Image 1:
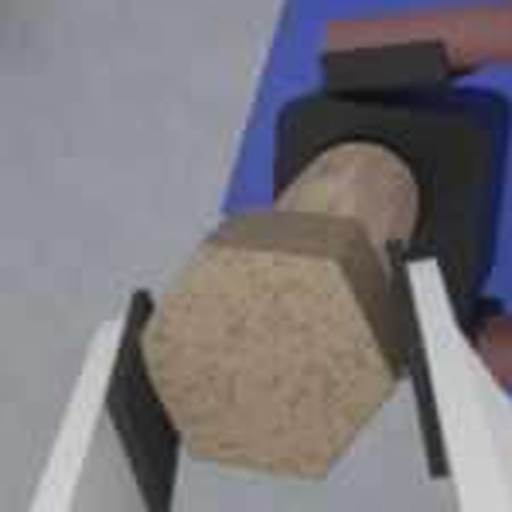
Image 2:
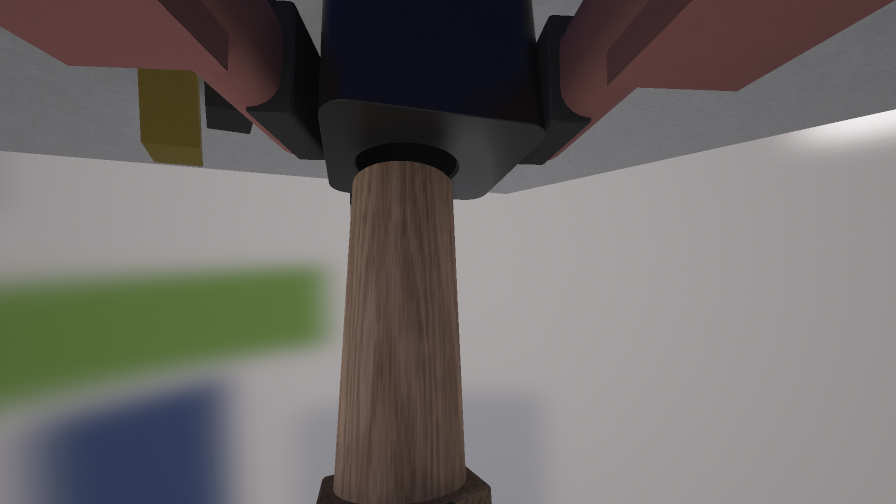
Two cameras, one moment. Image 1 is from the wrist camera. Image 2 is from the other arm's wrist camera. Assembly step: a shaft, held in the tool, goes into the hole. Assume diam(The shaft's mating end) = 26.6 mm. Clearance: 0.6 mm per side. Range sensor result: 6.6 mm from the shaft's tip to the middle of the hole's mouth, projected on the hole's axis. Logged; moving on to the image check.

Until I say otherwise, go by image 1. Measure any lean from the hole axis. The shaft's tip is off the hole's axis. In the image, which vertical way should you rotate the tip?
Up

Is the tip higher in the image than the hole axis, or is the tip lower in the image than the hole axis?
higher

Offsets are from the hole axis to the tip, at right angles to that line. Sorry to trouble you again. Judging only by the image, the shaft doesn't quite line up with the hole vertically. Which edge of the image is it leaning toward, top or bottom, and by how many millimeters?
Top, 1.2 mm

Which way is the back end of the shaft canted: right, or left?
It's canted right.

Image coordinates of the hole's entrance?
[359, 198]

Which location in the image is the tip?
[358, 201]

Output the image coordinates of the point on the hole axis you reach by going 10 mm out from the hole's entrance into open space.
[346, 210]

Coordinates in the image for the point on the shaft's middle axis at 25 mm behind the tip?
[339, 233]

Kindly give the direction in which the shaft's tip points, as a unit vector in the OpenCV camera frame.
[0.23, -0.28, 0.93]

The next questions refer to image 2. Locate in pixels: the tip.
[403, 189]

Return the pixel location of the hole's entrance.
[406, 169]

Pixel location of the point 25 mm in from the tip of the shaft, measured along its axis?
[402, 278]

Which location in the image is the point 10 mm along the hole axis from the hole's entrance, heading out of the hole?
[407, 203]

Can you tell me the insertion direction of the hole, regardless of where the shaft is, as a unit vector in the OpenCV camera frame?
[-0.04, -0.98, 0.19]

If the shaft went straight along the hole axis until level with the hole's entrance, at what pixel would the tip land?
[403, 166]

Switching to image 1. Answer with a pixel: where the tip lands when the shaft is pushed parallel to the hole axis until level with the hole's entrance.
[366, 194]

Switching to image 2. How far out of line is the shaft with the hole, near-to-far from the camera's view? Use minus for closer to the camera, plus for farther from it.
-1.8 mm

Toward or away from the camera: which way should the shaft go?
Away from the camera
